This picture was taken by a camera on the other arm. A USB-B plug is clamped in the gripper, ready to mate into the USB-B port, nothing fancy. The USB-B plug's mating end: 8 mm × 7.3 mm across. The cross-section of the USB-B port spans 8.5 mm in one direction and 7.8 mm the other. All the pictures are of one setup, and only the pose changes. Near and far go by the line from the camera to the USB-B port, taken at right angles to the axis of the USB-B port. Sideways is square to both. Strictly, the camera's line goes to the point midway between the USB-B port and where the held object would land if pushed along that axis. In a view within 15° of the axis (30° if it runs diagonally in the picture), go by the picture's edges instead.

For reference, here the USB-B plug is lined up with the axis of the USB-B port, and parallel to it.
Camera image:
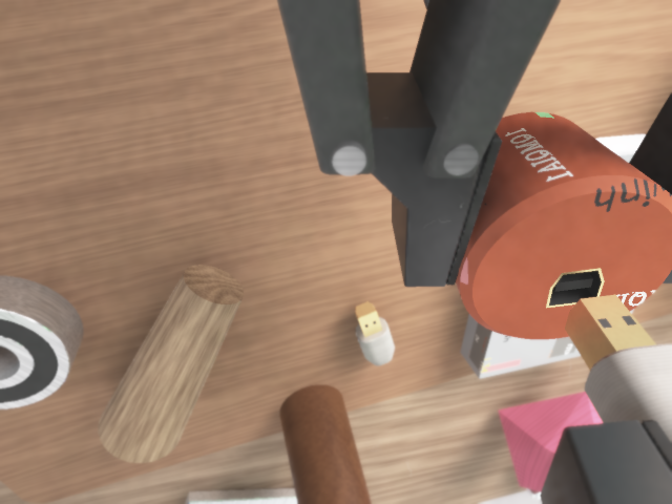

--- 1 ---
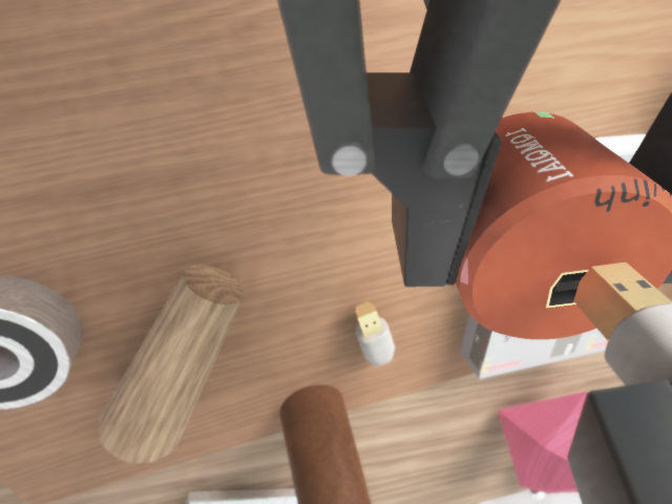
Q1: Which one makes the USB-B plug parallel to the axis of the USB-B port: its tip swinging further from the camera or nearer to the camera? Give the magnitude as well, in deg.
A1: Nearer, 0.2 degrees

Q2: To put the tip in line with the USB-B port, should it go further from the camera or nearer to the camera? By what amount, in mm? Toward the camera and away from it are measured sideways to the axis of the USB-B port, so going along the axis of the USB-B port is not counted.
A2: Further, 3 mm
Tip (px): (601, 280)
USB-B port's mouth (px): (576, 288)
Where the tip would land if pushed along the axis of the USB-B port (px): (590, 267)

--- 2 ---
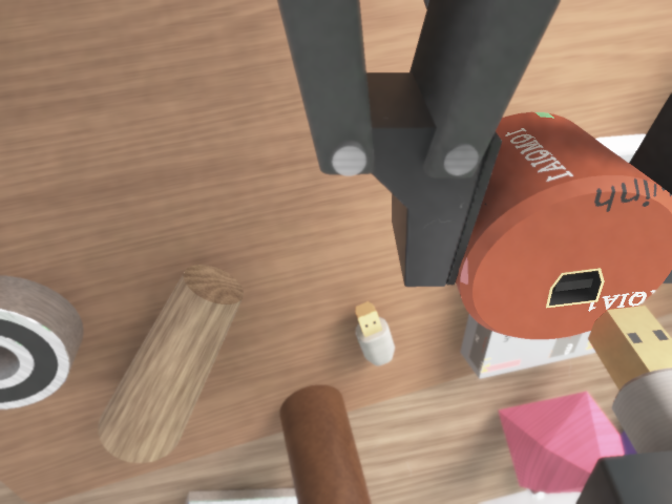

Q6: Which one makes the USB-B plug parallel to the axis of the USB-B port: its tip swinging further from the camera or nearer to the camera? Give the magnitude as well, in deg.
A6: Further, 2.8 degrees
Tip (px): (618, 321)
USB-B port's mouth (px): (576, 288)
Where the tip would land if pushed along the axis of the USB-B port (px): (589, 283)

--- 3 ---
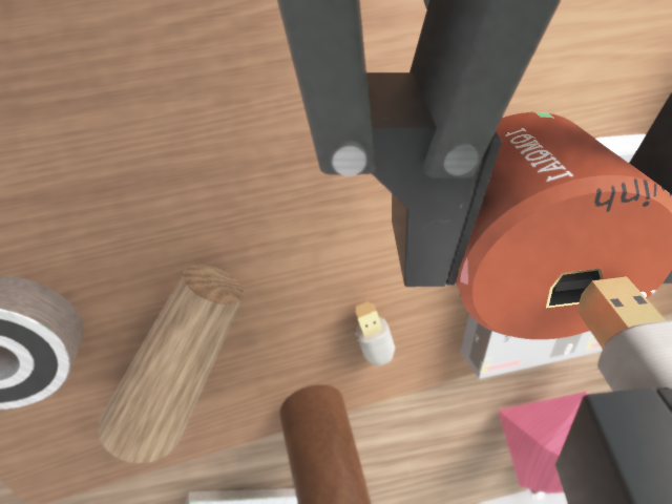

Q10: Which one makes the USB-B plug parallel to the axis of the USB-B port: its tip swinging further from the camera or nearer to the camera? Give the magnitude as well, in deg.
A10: Nearer, 0.2 degrees
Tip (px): (603, 292)
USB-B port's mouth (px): (576, 288)
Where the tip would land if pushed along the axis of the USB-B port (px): (598, 285)

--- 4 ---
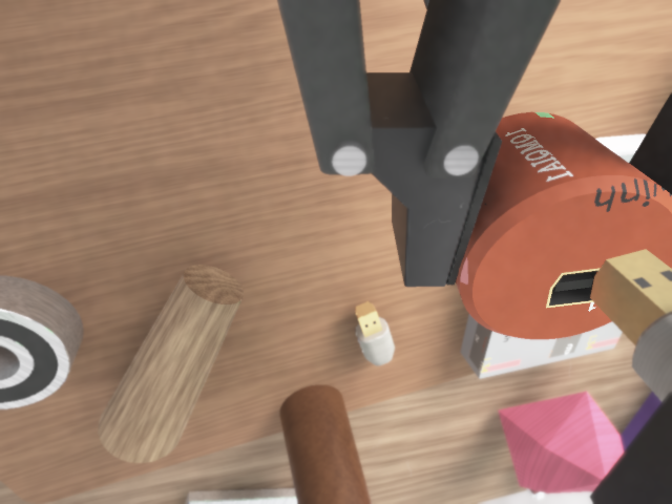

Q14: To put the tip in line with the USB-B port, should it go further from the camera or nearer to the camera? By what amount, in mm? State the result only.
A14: Further, 10 mm
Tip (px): (619, 272)
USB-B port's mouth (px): (576, 288)
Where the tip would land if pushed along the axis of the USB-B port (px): (588, 236)

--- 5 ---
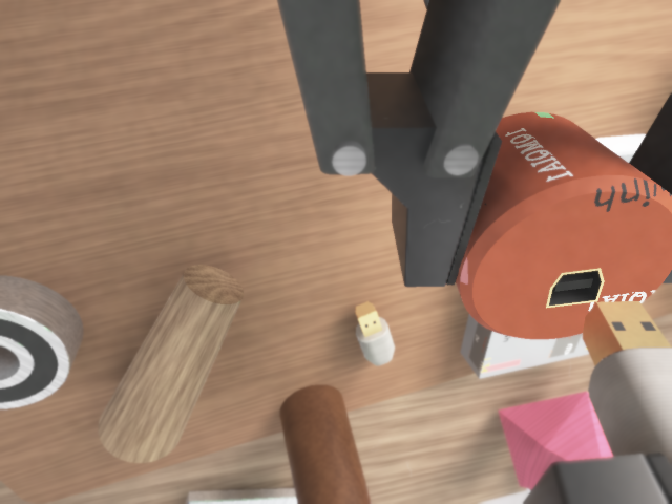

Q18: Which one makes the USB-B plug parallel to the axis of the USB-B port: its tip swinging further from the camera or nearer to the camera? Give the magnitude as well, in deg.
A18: Nearer, 12.1 degrees

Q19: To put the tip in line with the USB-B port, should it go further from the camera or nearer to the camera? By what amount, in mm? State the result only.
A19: Further, 3 mm
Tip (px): (613, 319)
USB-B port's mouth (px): (576, 288)
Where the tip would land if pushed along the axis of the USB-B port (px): (579, 274)

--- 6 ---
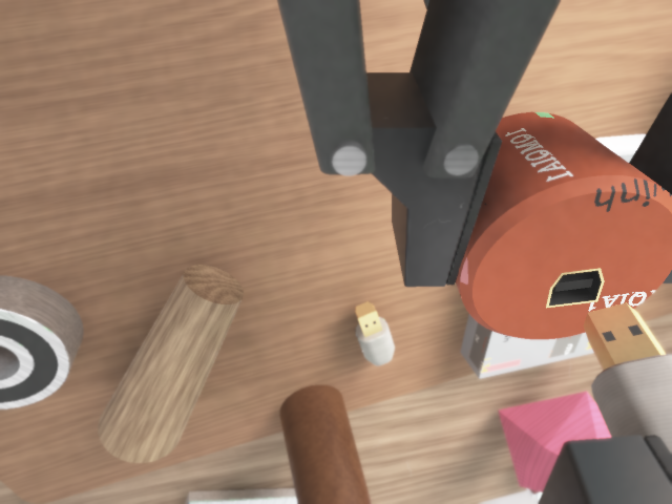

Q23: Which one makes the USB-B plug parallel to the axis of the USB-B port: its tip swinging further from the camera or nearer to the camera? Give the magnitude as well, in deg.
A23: Nearer, 5.6 degrees

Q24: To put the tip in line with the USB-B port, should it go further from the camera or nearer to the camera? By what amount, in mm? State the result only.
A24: Nearer, 2 mm
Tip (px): (609, 321)
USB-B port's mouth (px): (576, 288)
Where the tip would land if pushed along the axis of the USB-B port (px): (586, 289)
